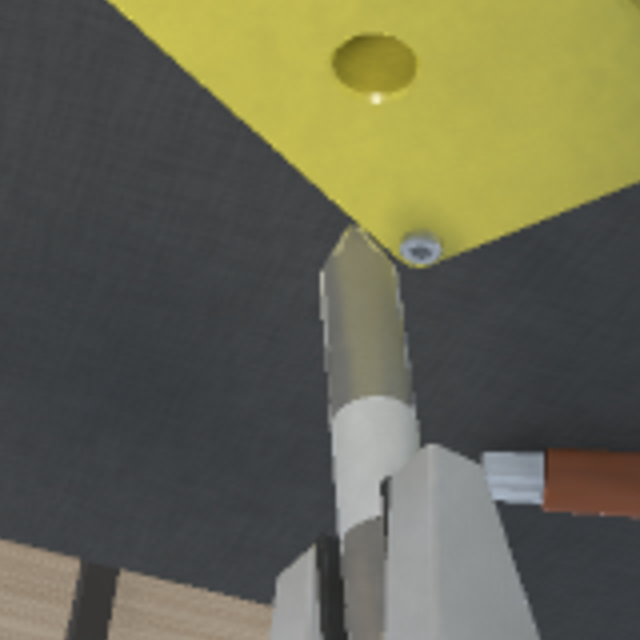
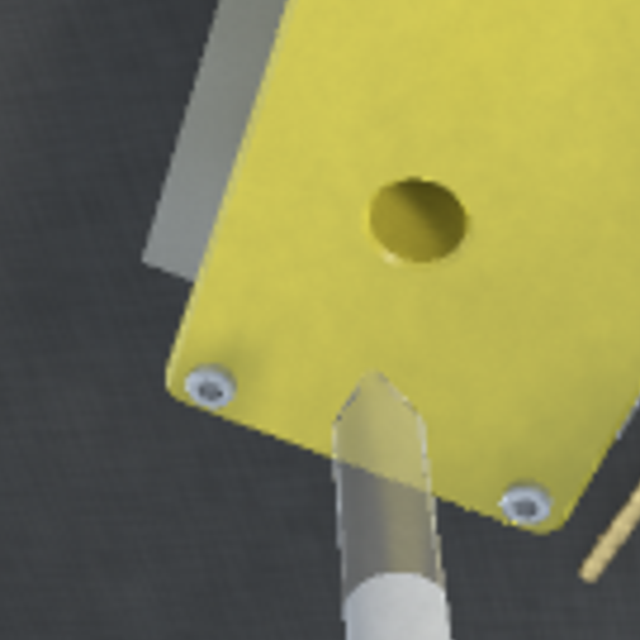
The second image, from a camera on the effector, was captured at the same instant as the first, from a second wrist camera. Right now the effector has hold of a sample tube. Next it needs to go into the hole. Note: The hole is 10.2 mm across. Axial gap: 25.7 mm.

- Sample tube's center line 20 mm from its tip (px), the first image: [367, 361]
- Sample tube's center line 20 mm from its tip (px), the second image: [387, 530]
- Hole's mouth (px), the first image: [374, 69]
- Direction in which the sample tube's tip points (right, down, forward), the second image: [0.00, -0.67, 0.74]
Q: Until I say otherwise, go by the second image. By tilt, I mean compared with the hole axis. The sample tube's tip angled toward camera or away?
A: away
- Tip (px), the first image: [353, 233]
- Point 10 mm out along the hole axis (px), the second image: [400, 282]
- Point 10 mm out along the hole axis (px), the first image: [368, 130]
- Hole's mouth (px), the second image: [416, 225]
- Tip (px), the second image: [372, 378]
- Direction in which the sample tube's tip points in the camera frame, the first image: [0.00, -0.67, 0.74]
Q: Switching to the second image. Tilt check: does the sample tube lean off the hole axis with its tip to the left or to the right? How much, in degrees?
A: 14° left
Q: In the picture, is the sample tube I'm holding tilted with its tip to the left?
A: Yes
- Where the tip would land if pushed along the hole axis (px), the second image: [416, 221]
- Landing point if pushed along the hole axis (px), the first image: [370, 67]
